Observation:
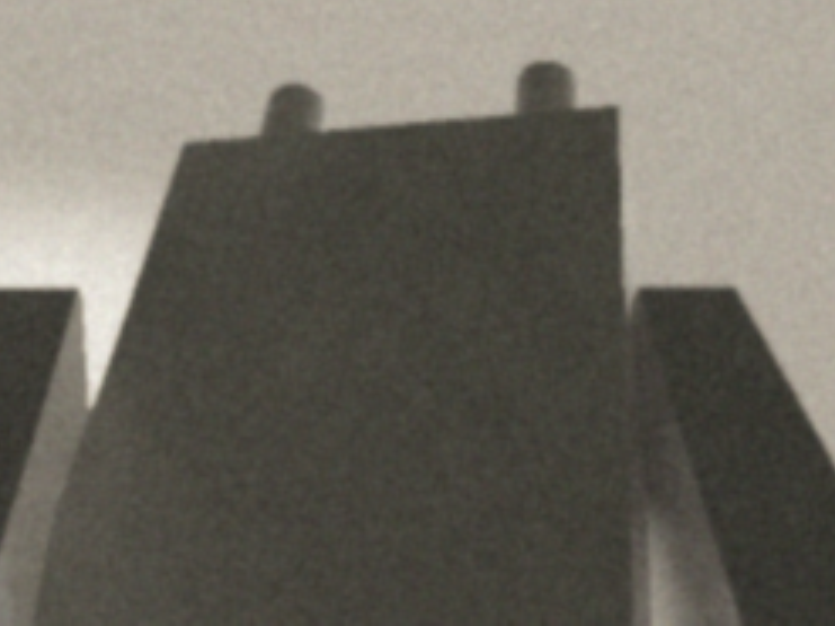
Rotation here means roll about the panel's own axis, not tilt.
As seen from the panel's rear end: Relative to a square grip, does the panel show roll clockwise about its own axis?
No
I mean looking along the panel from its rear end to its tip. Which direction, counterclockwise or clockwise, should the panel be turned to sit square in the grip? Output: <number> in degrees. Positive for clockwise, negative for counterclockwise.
11
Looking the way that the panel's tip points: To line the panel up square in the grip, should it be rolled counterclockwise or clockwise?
Clockwise
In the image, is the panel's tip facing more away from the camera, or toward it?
Away
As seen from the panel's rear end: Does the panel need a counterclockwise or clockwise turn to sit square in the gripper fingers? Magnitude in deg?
Clockwise, 11 deg
